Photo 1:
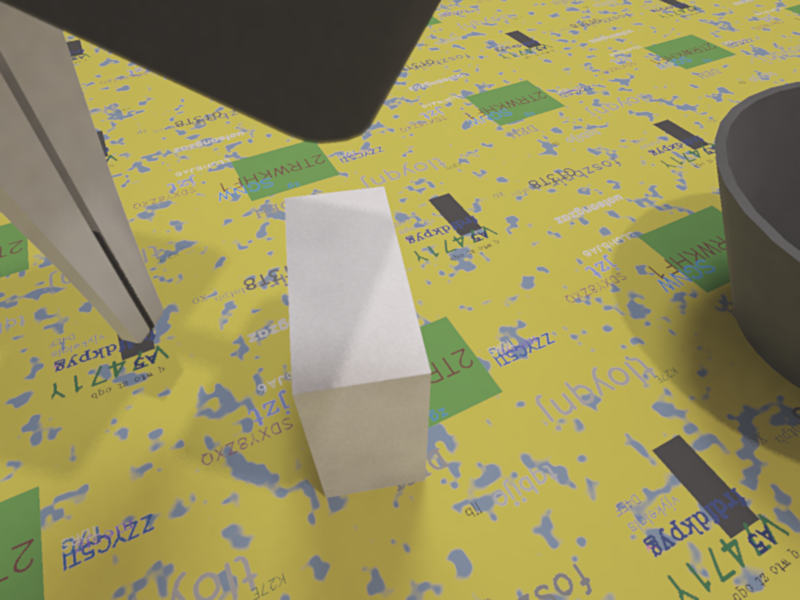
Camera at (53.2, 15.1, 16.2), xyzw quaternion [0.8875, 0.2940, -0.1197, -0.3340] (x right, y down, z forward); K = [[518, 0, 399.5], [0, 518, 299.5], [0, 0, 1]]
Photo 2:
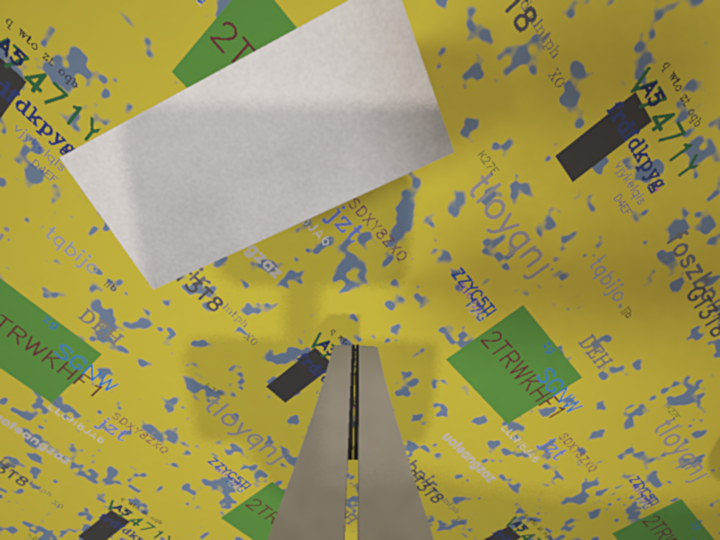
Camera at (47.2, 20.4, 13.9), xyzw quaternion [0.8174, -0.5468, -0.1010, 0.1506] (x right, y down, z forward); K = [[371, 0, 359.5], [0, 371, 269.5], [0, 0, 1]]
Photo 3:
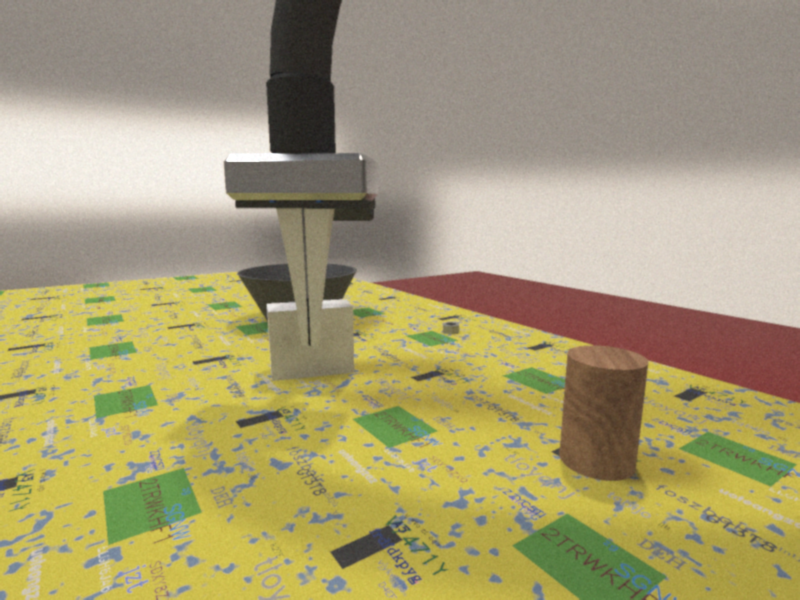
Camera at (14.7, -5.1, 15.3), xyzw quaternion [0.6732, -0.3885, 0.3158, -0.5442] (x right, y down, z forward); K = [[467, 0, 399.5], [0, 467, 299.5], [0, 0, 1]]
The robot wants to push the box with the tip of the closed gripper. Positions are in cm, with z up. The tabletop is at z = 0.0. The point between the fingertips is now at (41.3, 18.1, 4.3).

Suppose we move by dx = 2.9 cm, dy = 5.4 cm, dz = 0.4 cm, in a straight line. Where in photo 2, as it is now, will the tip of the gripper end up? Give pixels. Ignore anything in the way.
(195, 195)

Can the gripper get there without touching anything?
No

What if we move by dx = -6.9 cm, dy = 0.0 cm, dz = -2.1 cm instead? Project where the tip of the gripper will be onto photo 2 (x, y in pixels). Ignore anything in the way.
(293, 454)

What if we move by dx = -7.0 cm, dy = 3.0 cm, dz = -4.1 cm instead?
(237, 400)
